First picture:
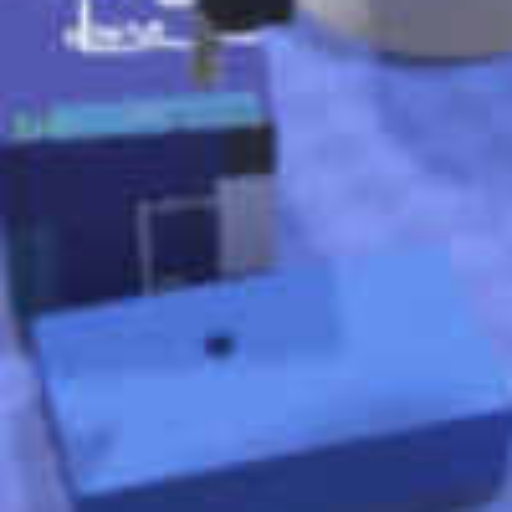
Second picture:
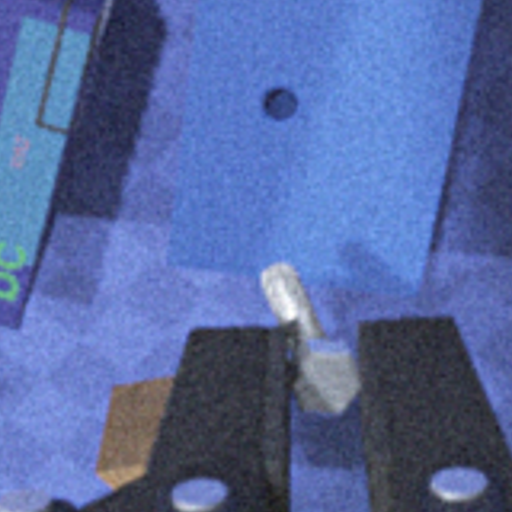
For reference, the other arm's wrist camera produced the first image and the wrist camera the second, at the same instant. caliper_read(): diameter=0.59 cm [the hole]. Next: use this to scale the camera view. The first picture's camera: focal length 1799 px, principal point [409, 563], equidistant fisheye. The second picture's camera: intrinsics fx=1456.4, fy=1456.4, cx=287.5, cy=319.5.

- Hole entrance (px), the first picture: [218, 342]
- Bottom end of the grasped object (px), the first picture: [204, 77]
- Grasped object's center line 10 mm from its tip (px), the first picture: [209, 33]
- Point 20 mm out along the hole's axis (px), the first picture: [216, 262]
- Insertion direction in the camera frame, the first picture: [-0.05, 0.62, 0.79]
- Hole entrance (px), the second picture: [280, 106]
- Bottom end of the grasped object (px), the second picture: [280, 279]
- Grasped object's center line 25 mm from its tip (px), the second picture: [320, 370]
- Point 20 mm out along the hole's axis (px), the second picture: [279, 151]
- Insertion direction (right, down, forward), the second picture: [0.00, -0.48, 0.88]
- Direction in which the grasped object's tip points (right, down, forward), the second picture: [-0.19, -0.44, 0.88]
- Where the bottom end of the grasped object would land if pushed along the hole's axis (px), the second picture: [280, 113]
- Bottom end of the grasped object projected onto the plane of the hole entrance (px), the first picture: [212, 345]
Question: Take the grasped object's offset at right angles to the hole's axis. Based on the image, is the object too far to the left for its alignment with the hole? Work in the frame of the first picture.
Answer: Yes
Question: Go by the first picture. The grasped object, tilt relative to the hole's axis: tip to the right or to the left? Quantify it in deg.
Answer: Left, 5°
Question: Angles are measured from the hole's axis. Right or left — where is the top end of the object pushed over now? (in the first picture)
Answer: It is pushed over to the right.
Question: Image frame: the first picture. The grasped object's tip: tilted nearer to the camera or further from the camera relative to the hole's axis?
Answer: Further
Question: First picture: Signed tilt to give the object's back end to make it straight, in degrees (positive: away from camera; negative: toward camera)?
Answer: +10°
